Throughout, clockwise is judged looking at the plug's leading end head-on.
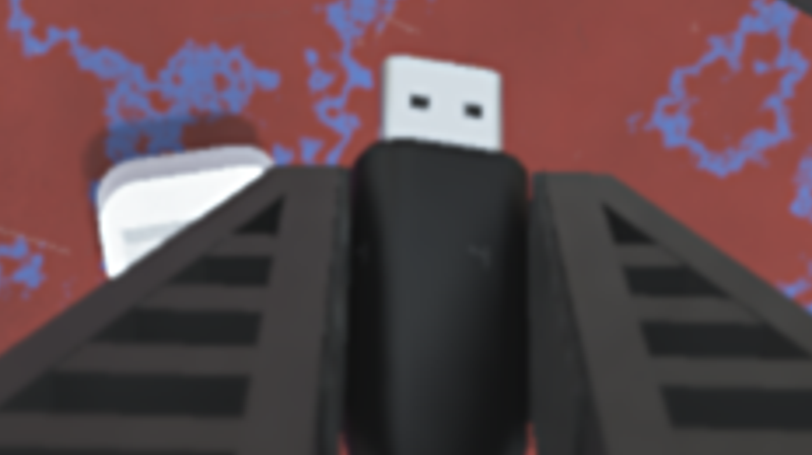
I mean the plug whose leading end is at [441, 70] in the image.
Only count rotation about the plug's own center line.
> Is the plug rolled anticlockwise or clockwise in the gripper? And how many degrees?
anticlockwise, 15°
